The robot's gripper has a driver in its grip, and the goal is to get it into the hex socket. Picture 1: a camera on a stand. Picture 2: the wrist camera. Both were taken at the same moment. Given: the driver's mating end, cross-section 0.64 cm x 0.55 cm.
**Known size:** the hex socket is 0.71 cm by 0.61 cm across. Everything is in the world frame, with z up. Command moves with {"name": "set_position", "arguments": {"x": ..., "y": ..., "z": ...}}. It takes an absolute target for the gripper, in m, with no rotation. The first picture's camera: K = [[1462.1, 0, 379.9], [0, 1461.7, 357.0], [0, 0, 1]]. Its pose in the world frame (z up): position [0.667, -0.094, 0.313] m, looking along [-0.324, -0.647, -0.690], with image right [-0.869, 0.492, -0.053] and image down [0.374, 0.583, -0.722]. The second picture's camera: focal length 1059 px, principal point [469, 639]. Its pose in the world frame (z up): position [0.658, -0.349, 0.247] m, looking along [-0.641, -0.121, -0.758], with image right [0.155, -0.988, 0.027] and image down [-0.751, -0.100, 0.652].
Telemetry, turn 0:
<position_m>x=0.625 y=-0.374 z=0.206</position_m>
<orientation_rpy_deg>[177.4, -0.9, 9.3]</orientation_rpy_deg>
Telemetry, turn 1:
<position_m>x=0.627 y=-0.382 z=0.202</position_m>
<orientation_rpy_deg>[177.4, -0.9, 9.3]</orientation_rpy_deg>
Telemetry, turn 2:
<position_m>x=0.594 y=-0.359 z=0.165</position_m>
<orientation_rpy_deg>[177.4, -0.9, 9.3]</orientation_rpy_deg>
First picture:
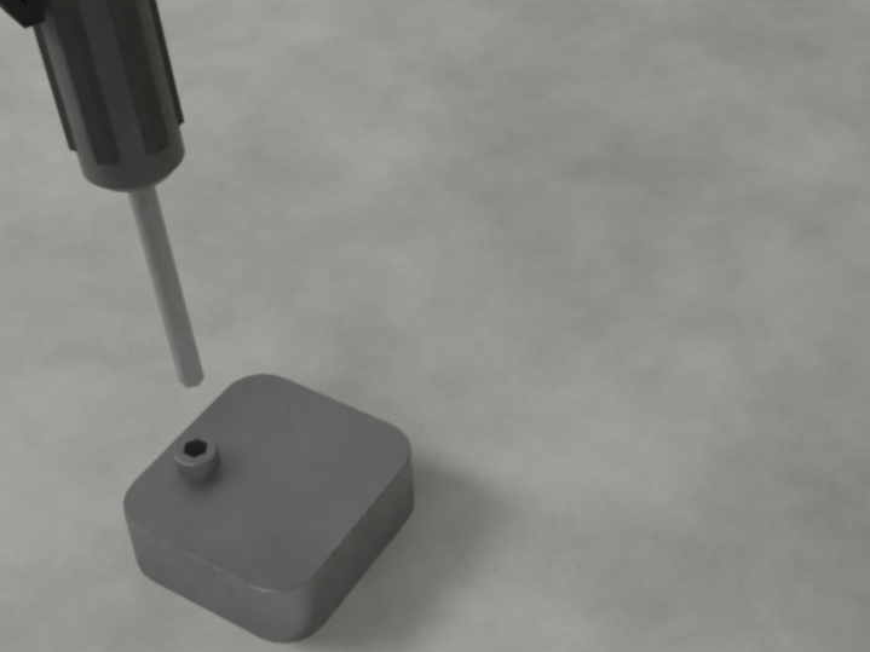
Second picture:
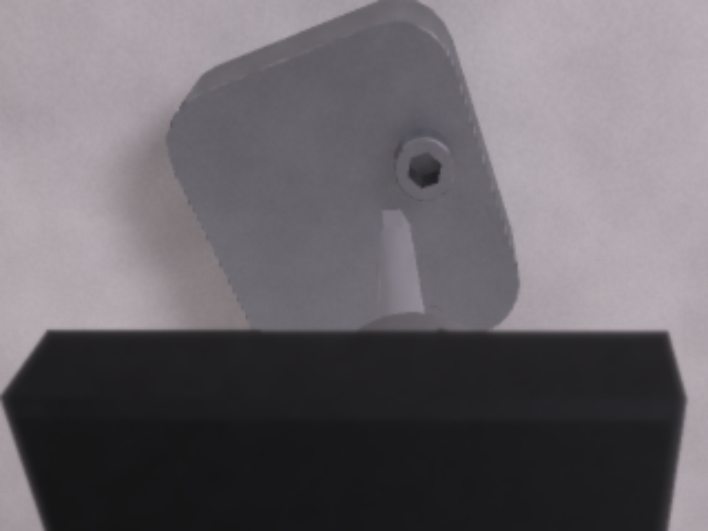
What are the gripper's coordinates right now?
x=0.594 y=-0.359 z=0.165

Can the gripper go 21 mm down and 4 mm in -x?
{"name": "set_position", "arguments": {"x": 0.590, "y": -0.359, "z": 0.144}}
